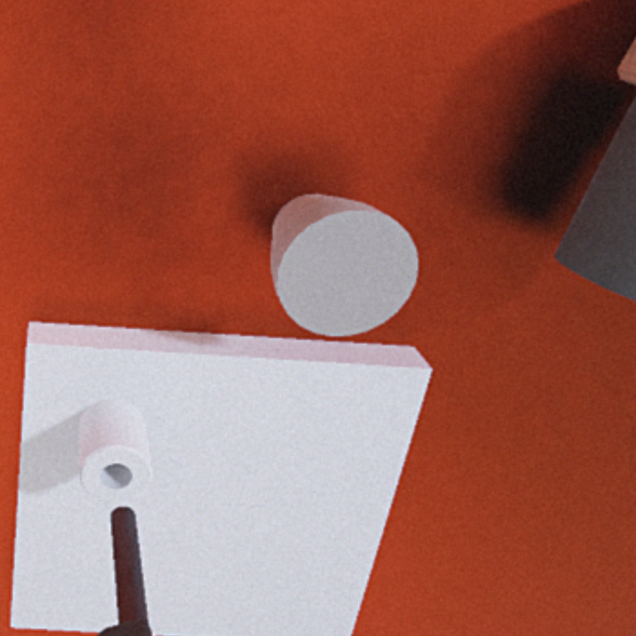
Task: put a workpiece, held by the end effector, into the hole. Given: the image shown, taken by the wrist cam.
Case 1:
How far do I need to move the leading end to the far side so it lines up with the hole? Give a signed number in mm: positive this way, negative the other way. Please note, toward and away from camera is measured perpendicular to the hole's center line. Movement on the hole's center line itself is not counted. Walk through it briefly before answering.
Leading end at (122, 516), hole at (116, 476)
Gap along the axis ≈ 9.2 mm
Pushed straight in, it lands at (119, 475)
Its miss has a component of 0.8 px to the near side
Scale that way ≈ 4.71 px/mm
Offset = 0.8 / 4.71 = 0.2 mm
=> 0.2
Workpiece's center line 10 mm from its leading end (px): (127, 567)
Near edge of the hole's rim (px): (114, 463)
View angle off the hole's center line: 41°
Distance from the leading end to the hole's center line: 0.6 mm
